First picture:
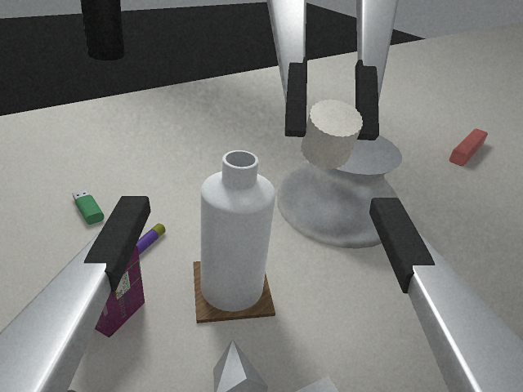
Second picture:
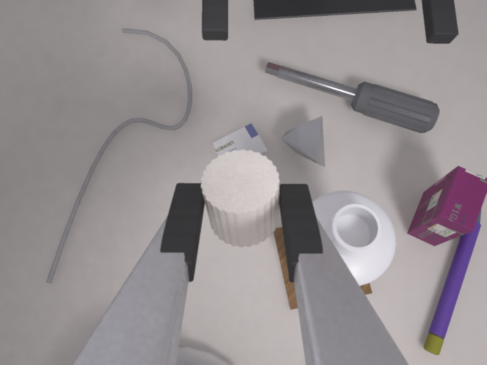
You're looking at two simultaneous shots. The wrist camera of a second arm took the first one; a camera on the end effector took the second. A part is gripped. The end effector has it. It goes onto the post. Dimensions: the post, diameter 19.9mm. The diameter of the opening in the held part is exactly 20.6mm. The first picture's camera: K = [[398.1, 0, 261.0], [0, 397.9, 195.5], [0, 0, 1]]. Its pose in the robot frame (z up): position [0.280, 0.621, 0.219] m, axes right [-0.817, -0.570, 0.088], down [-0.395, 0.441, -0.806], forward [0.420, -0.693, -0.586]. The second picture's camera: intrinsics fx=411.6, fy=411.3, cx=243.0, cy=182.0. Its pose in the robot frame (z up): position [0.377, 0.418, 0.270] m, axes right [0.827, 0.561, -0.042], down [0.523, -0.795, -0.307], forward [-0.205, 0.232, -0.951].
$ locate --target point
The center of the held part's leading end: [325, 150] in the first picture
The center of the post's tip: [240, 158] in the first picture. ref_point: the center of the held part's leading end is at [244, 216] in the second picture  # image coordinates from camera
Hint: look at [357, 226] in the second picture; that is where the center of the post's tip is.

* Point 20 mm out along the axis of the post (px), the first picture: [242, 125]
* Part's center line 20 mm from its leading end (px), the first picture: [334, 122]
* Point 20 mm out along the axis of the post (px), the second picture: [369, 215]
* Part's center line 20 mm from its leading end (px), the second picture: [240, 185]
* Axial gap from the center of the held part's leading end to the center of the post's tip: 11 mm
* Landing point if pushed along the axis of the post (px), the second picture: [245, 222]
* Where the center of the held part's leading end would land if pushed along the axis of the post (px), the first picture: [321, 167]

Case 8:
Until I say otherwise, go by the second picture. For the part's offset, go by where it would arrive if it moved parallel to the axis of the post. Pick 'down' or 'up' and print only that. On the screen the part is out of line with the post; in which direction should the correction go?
down

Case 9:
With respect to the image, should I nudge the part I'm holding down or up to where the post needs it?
down

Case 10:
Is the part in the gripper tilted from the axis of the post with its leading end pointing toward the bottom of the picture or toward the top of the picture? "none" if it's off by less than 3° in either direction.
Down

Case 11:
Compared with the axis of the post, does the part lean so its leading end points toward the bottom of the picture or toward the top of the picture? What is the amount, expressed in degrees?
Down, 18°

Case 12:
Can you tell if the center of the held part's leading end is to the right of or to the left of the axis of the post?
Left

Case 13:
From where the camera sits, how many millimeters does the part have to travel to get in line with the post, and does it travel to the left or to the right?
45 mm, to the right
